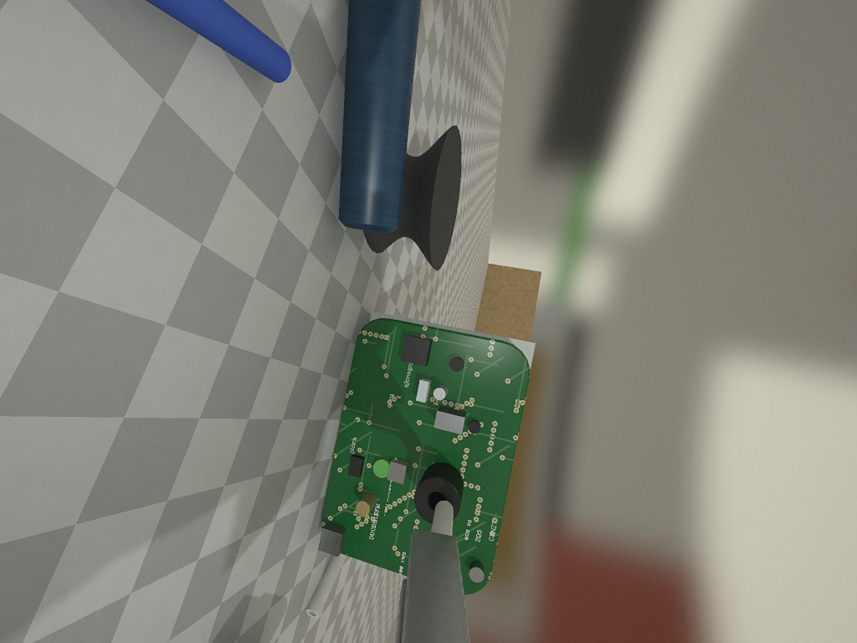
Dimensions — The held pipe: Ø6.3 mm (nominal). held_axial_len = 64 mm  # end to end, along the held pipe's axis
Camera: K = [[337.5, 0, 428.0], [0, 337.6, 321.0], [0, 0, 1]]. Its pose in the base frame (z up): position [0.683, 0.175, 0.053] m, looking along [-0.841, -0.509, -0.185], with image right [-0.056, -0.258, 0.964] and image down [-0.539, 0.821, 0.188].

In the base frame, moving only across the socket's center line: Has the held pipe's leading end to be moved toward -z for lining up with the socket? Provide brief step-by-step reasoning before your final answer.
Move to the right ≈ -3.2 mm, along [-0.05, 0.08, 1.00]
Move away from the viewer ≈ -0.5 mm, along [-0.52, 0.85, -0.09]
z: -3.2 × 1.0 + -0.5 × -0.09 = -3.2 mm
Final answer: yes
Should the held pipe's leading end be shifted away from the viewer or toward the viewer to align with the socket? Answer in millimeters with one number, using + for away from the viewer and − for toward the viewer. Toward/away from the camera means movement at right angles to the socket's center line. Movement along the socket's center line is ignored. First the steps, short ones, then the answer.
Tip at [444, 510], socket at [436, 501]
Gap along the axis ≈ 2.4 mm
Pushed straight in, it lands at [445, 506]
Its miss has a component of 1.5 px away from the viewer
Scale that way ≈ 2.83 px/mm
Offset = 1.5 / 2.83 = 0.5 mm
Final answer: -0.5
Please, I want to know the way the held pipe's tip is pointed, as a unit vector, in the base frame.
[-0.90, -0.43, -0.07]
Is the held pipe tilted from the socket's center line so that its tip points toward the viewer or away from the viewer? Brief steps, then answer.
If it were straight, the held pipe would be seen about 28° from end-on
It's seen about 23° from end-on
Its rear end leans 28 - 23 = 5° toward the viewer, so its tip points away from the viewer
Final answer: away
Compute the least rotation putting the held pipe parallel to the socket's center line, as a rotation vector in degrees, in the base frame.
[-2, 3, 6]
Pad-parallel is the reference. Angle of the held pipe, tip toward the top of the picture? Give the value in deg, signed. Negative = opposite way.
-6
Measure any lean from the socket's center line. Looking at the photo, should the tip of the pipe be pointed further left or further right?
It should be pointed further right.
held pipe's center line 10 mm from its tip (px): [442, 523]
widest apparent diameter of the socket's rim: 19 px
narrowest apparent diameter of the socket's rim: 17 px
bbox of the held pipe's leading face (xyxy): [435, 500, 453, 519]
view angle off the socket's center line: 27°
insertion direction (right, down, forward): [0.18, 0.04, 0.98]
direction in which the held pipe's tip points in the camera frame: [0.10, 0.12, 0.99]
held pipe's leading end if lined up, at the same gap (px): [435, 505]
